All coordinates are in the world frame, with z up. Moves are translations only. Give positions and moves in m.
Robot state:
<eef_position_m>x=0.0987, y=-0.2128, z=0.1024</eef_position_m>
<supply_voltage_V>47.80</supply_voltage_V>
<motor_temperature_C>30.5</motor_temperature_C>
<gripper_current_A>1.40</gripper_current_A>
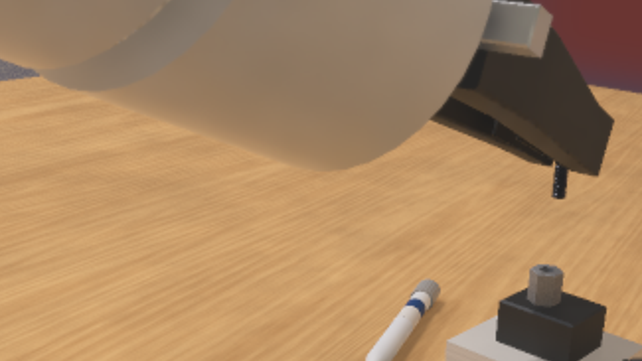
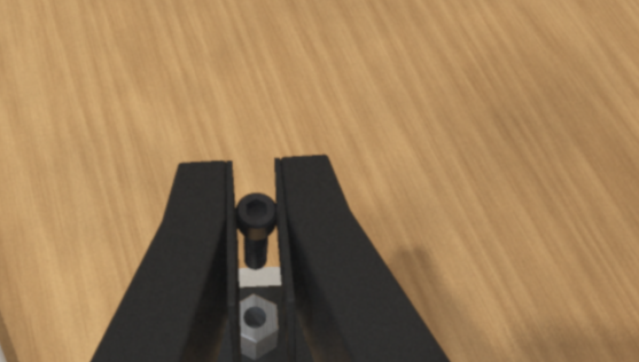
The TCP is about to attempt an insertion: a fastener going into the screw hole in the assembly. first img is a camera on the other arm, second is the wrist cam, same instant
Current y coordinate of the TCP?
-0.2128
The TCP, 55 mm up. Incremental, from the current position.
x=0.0000, y=0.0000, z=0.0550
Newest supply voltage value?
47.80 V
